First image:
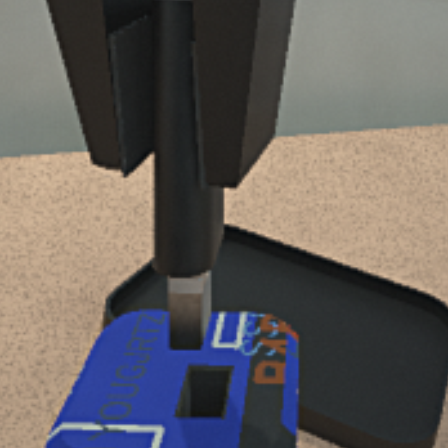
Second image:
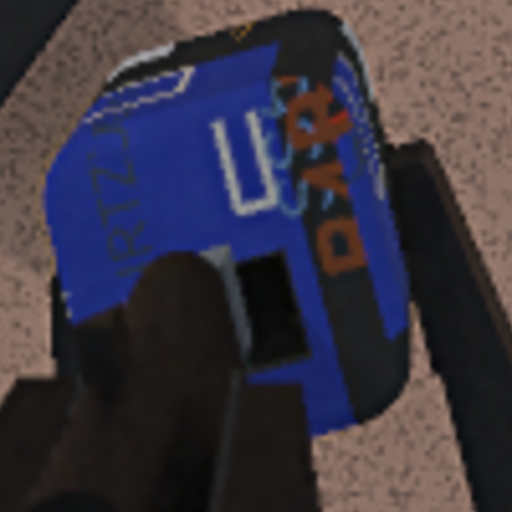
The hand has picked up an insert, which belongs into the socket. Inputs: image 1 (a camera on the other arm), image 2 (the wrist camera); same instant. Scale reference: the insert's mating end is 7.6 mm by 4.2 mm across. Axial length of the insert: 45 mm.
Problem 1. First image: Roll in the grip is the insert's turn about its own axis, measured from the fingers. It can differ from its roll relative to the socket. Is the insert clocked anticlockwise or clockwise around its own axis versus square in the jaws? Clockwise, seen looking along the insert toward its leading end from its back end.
Anticlockwise
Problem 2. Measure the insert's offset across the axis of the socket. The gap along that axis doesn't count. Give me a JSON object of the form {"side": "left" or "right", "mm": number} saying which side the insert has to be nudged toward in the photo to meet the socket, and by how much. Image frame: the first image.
{"side": "right", "mm": 1.9}
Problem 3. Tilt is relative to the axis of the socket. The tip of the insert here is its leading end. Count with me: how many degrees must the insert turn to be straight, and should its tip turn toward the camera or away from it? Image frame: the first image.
3 degrees, away from the camera.
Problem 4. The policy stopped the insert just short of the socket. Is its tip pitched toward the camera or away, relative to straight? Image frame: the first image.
Its tip is pitched toward the camera.
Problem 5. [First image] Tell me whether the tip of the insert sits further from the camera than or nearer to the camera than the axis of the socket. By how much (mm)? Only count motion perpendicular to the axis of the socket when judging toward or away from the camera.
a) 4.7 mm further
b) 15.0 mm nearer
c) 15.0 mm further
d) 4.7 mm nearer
a
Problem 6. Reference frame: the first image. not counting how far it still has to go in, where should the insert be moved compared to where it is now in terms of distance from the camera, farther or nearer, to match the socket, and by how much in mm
nearer, 4.7 mm
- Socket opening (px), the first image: (205, 390)
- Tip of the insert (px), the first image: (190, 333)
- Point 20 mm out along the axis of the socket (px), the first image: (205, 240)
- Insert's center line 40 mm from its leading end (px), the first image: (190, 31)
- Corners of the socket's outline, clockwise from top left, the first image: (190, 366), (230, 367), (221, 416), (177, 415)
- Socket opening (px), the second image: (265, 312)
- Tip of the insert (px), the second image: (217, 295)
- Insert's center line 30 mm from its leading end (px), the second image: (146, 496)
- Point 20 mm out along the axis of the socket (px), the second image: (238, 443)
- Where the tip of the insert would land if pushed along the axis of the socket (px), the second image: (224, 269)
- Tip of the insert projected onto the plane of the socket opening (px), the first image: (190, 366)
